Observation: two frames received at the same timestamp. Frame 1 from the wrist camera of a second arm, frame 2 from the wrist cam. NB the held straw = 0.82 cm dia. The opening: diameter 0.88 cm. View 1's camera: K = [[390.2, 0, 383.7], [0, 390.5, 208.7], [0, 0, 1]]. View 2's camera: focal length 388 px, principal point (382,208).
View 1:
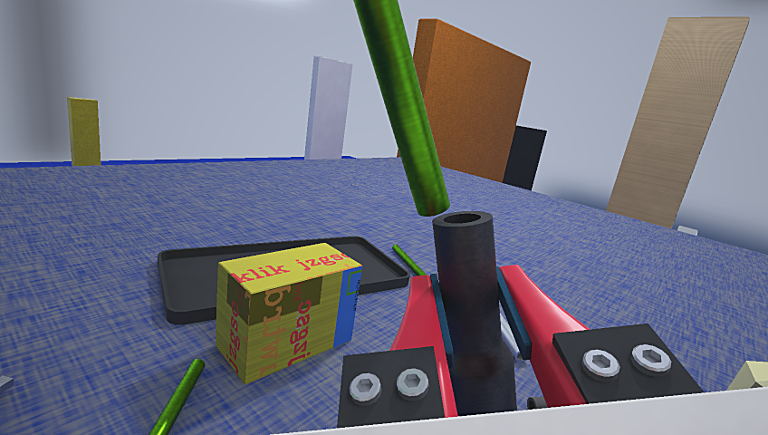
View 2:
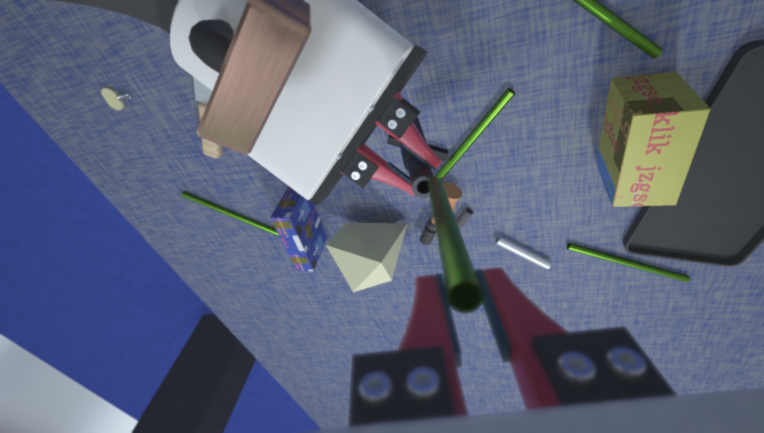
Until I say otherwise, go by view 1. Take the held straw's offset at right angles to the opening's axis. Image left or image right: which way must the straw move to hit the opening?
Image right

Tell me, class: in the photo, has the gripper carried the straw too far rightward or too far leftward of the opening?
It has carried it too far leftward.

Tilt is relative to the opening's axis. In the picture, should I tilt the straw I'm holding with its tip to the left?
Yes

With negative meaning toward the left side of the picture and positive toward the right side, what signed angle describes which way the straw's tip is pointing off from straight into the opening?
+8°

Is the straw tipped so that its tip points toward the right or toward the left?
Its tip points toward the right.

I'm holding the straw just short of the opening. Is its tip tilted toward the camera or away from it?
Away from the camera.

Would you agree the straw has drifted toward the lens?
No

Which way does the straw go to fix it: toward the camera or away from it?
Toward the camera, 2.0 mm.
